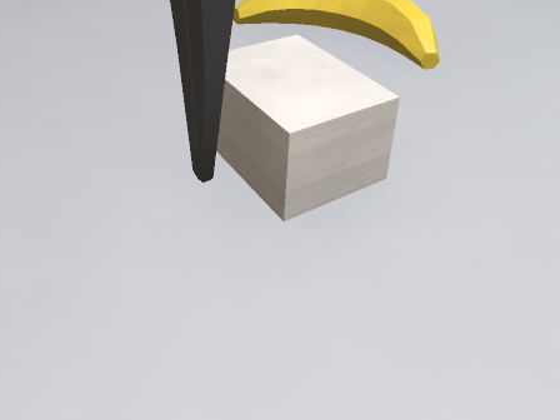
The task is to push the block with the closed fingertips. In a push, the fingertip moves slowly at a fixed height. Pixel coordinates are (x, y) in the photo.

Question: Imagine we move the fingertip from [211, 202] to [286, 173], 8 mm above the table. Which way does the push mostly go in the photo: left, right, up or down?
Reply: right

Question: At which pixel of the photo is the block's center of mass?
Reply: [291, 117]

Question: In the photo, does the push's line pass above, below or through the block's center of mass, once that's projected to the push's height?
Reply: Below it

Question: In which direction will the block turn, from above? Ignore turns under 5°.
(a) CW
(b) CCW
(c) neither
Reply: b
